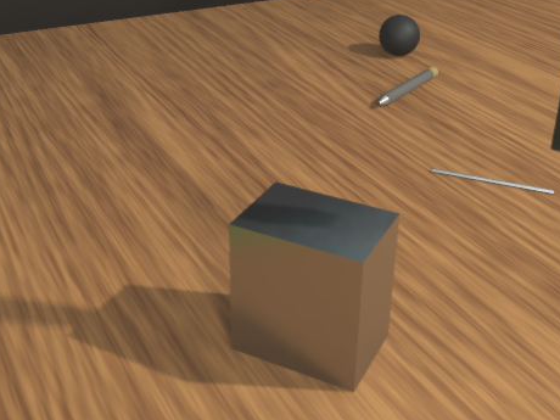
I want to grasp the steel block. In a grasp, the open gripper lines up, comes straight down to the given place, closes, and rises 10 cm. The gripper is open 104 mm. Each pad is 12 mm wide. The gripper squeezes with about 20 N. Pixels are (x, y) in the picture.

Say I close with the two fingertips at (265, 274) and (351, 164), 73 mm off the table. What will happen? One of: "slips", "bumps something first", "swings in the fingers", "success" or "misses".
misses
